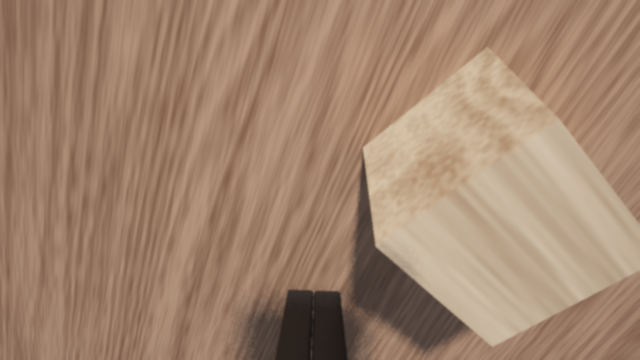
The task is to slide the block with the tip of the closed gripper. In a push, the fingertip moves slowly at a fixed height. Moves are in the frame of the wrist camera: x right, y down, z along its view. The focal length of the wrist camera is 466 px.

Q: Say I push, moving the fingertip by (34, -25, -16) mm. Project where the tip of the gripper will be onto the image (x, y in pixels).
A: (468, 218)

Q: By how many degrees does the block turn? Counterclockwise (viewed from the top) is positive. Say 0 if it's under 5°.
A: 33
